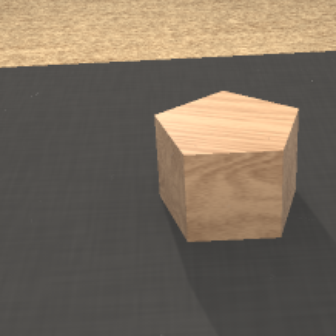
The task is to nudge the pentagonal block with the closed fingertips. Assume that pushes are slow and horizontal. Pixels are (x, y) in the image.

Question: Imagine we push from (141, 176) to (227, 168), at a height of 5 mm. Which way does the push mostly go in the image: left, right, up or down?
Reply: right

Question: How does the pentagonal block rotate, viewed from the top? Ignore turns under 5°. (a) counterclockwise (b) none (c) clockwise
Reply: c
